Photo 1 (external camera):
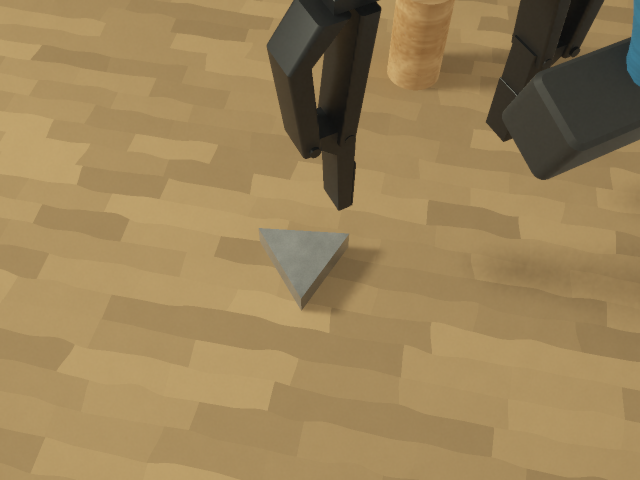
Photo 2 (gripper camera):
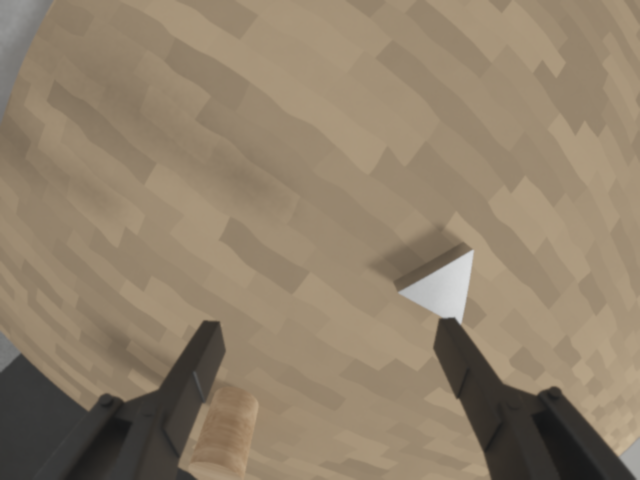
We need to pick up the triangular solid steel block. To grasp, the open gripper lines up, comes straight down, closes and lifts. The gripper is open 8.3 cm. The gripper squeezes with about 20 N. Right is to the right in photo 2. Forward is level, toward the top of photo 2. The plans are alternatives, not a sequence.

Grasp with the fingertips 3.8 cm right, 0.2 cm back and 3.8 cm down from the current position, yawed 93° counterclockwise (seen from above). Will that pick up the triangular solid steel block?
No.

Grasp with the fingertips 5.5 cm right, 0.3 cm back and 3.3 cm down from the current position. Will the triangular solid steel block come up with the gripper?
No.

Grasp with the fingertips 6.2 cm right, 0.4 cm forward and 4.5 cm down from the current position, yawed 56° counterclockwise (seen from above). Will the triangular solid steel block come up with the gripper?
Yes.

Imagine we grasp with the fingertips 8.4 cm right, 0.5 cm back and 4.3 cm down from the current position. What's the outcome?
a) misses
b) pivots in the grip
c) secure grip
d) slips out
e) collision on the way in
e

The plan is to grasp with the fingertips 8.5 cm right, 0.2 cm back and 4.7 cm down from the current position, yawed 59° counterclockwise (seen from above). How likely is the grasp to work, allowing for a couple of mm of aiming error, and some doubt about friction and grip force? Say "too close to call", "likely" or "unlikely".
too close to call
